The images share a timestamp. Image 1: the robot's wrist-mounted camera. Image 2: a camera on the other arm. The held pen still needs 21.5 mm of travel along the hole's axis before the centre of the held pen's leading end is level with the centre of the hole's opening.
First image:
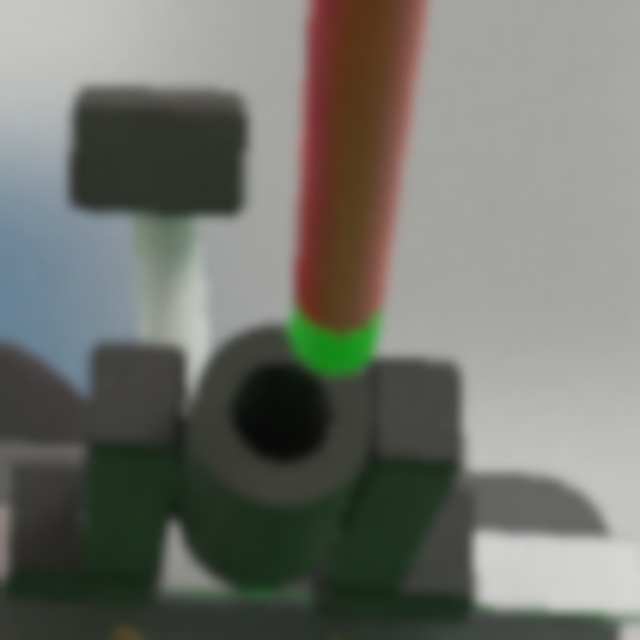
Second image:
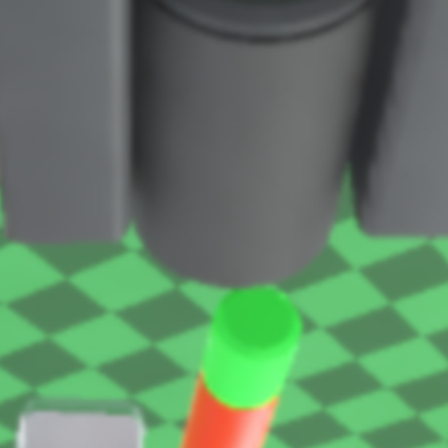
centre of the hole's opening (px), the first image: [281, 412]
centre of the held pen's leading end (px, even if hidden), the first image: [334, 333]
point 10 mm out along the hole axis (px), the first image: [289, 385]
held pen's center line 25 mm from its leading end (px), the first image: [342, 256]
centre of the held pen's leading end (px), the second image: [258, 318]
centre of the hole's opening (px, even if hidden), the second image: [231, 200]
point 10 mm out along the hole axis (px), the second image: [226, 249]
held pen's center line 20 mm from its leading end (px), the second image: [236, 392]
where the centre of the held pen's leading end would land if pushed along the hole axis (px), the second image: [273, 219]
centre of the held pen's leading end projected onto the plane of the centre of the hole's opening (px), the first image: [316, 392]
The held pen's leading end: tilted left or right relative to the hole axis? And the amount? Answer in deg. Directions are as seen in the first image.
4° right
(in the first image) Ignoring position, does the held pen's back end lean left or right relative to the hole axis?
left
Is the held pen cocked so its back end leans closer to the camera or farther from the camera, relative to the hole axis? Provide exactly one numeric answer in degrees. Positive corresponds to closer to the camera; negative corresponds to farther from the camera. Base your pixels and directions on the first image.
2
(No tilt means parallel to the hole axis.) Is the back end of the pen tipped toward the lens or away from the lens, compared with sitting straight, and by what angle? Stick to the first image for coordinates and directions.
Toward the lens, 2°
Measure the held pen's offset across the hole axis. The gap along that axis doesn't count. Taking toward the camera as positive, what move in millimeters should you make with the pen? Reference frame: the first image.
3.8 mm
